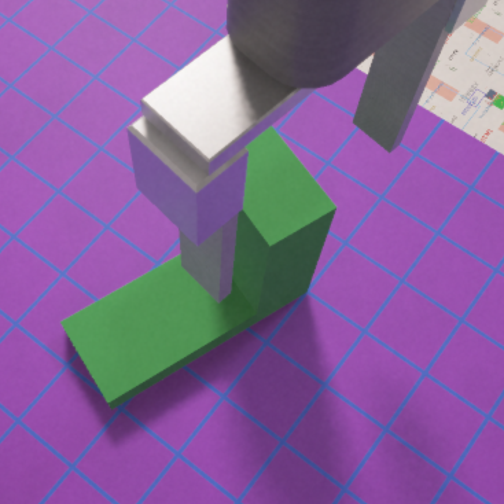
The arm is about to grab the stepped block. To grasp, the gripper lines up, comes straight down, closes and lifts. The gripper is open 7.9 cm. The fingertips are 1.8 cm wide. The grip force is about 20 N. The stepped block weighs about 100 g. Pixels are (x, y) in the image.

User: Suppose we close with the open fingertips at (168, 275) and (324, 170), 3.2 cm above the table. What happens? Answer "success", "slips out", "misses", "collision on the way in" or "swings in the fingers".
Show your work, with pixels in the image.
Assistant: Way in: clear.
The fingers overlap it by 4.2 cm from their tips.
Width at the pads: 2.8 cm
Once gripped, the pads press on it head-on.
Weight: about 100 g
Center of mass: (231, 259), 1.6 cm horizontally from the middle of where it's gripped
The pads can hold that.
Answer: success
